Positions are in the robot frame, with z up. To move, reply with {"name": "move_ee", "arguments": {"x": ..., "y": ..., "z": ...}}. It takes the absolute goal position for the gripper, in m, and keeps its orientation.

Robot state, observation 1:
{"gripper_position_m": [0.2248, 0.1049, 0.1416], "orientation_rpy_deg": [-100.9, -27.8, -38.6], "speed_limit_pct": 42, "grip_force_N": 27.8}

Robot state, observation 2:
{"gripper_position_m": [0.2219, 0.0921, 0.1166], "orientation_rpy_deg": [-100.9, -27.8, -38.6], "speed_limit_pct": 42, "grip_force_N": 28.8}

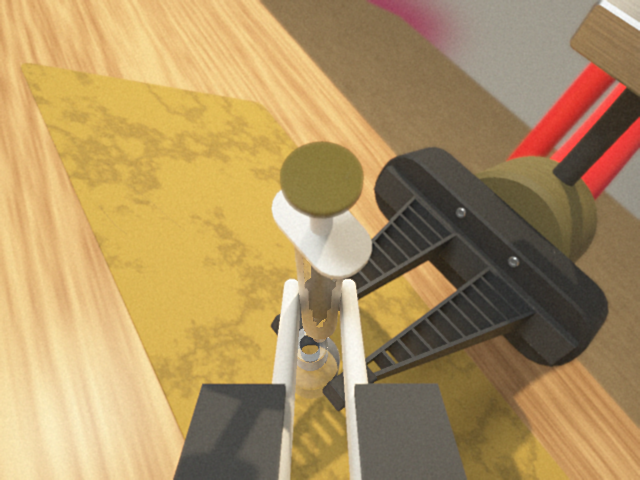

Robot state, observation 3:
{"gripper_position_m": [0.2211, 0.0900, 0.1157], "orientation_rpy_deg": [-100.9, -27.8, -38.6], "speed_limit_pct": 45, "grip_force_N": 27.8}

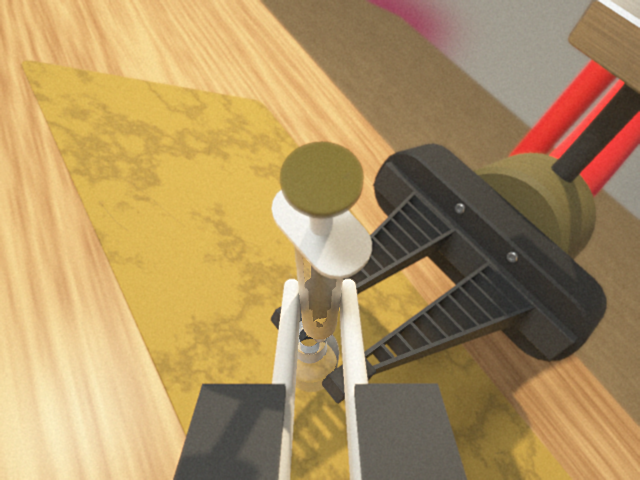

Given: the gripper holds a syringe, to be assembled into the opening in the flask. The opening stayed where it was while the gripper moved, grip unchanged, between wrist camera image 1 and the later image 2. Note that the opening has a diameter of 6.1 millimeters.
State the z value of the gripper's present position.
0.1157 m

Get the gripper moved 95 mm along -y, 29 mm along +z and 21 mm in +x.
{"name": "move_ee", "arguments": {"x": 0.2421, "y": -0.0050, "z": 0.1447}}
